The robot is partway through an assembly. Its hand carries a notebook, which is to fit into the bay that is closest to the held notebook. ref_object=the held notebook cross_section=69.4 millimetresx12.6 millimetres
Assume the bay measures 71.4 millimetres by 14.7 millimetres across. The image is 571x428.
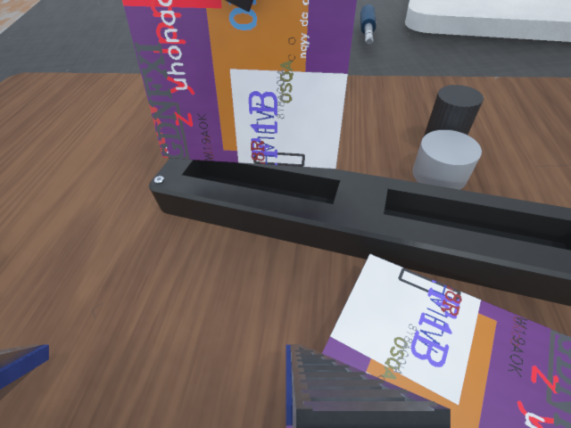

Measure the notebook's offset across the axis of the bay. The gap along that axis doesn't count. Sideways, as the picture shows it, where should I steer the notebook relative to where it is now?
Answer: Further right

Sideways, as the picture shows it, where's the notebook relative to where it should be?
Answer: Too far left

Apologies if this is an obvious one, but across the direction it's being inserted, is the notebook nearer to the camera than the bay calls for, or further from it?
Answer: nearer

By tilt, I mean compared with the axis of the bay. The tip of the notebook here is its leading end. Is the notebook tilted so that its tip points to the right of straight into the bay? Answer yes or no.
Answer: no

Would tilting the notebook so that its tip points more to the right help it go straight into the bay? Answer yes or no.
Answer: yes

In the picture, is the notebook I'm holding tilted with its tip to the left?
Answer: Yes

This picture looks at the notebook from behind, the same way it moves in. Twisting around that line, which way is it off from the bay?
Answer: Counterclockwise.

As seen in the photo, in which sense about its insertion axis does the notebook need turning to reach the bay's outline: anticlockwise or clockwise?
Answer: clockwise

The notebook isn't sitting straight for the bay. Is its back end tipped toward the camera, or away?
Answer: Away

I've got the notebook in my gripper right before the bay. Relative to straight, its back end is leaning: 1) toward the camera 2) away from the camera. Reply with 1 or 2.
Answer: 2
